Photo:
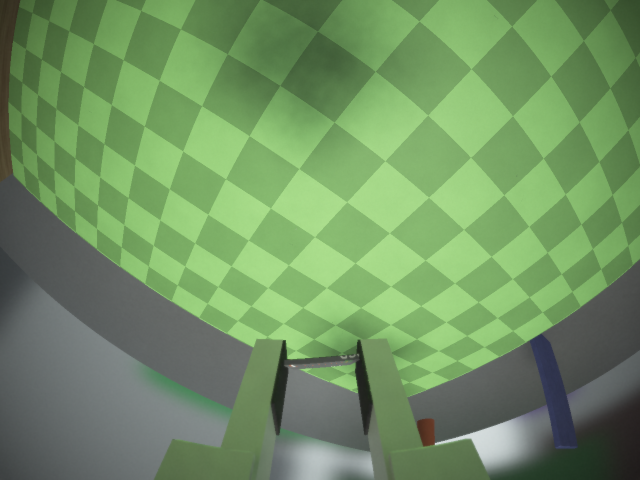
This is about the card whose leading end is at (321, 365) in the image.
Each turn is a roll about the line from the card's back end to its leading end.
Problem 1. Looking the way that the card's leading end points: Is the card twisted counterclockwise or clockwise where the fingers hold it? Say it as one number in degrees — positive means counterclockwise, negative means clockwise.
5
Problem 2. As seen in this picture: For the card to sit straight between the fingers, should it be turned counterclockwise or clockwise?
Clockwise
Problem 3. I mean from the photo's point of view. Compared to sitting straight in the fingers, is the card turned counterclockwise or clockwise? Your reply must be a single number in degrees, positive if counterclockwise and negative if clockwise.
5
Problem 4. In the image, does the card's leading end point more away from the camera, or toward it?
Away
